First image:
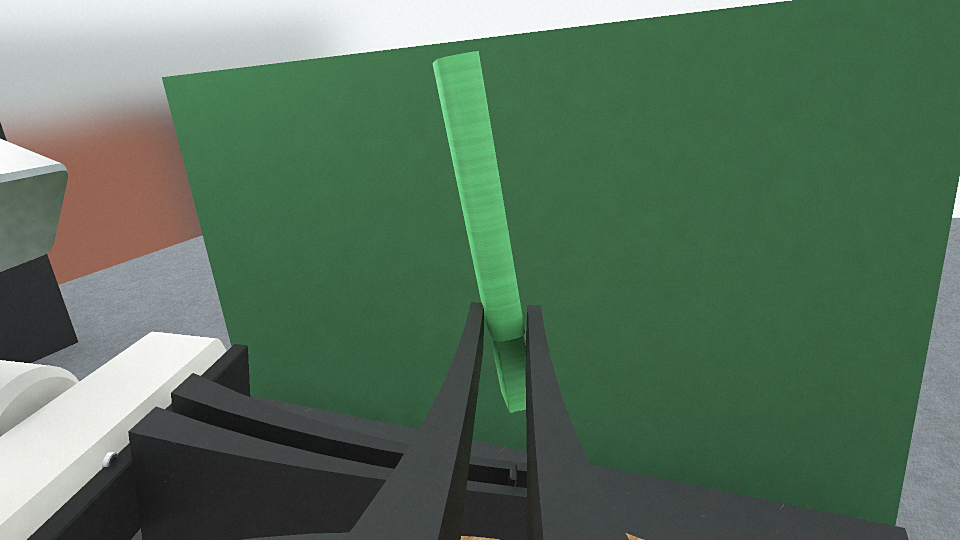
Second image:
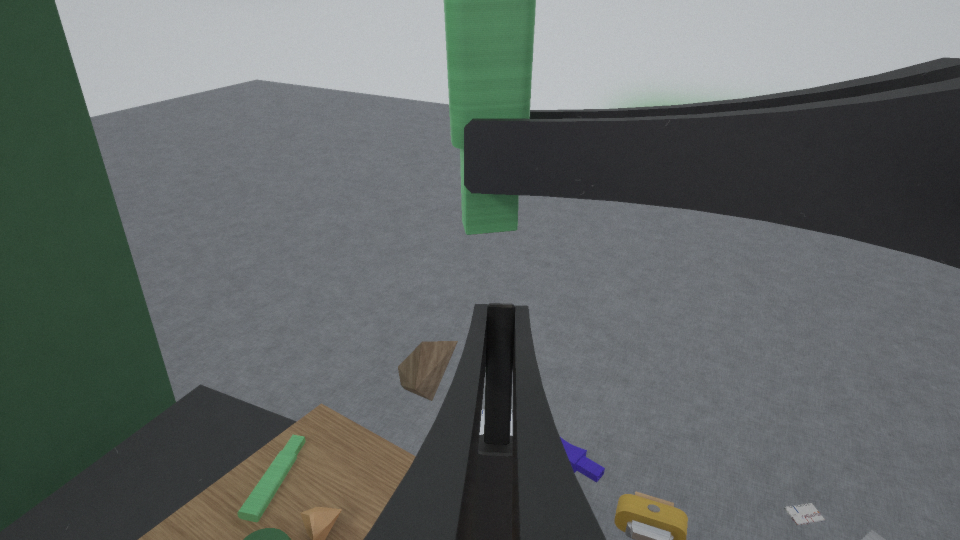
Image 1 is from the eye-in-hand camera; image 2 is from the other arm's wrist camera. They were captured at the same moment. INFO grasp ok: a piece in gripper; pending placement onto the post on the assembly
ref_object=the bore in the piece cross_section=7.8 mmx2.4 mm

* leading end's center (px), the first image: (518, 399)
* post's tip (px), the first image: (513, 469)
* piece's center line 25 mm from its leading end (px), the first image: (503, 319)
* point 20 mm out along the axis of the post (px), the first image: (522, 411)
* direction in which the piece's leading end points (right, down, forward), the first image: [0.18, 0.94, 0.29]
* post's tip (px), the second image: (501, 303)
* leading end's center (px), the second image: (489, 225)
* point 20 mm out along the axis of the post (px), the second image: (503, 230)
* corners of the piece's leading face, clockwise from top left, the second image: (461, 220), (511, 216), (518, 231), (466, 235)
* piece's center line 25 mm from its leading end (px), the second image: (489, 130)
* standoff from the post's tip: 21 mm
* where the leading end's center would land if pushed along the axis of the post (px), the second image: (487, 305)
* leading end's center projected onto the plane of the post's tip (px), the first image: (509, 461)
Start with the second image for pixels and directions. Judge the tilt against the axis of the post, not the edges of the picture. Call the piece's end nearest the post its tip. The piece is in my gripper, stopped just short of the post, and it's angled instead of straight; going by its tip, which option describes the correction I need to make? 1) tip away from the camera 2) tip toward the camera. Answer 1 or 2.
2
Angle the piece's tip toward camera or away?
toward
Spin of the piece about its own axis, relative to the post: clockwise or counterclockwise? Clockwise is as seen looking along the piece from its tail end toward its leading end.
counterclockwise
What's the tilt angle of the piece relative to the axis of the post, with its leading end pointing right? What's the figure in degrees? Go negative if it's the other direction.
1.0
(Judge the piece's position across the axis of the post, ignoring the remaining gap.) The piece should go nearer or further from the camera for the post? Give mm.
Further, 1 mm.
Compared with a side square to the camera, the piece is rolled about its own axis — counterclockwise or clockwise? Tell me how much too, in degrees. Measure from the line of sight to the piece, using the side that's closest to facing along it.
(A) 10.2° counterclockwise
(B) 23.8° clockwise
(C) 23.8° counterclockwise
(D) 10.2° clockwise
A
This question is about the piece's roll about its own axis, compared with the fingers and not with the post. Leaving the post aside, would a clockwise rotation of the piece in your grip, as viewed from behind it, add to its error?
No
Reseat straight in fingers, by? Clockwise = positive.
+12.6°
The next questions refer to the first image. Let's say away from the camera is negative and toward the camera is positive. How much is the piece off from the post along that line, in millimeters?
-4 mm
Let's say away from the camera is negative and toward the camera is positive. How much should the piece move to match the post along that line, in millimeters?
+4 mm
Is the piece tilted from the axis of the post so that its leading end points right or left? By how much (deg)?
16.5° right
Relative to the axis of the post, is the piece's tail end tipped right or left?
left
